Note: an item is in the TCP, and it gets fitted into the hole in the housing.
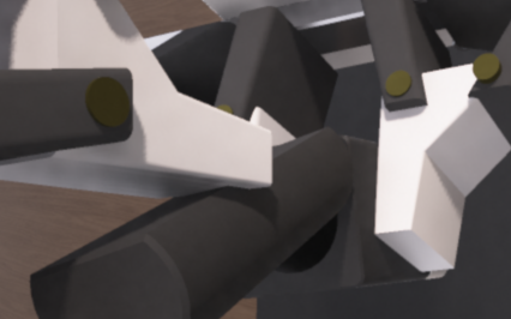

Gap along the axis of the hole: 2.6 mm
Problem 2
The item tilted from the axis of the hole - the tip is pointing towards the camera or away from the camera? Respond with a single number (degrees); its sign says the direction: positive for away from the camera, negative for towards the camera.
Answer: 10
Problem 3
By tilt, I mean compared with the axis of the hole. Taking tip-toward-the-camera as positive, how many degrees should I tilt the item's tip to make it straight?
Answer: 10 degrees
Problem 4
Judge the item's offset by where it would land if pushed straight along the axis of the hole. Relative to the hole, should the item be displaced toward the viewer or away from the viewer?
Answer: Away from the viewer
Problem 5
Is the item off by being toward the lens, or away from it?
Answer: Toward the lens, 3.1 mm.
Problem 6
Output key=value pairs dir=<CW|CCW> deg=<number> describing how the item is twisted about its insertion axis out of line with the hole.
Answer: dir=CCW deg=10
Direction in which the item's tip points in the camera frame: [0.22, -0.37, 0.90]
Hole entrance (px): (289, 219)
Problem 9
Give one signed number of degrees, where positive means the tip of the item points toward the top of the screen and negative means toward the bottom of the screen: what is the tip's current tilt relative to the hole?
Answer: 15
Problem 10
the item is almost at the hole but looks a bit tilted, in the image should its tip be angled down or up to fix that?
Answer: its tip should be angled down.
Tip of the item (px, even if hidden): (301, 170)
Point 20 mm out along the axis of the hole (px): (220, 217)
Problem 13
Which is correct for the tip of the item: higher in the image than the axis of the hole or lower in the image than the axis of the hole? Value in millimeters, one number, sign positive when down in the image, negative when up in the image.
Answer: -7.8
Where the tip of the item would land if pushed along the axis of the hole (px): (309, 171)
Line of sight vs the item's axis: 22°
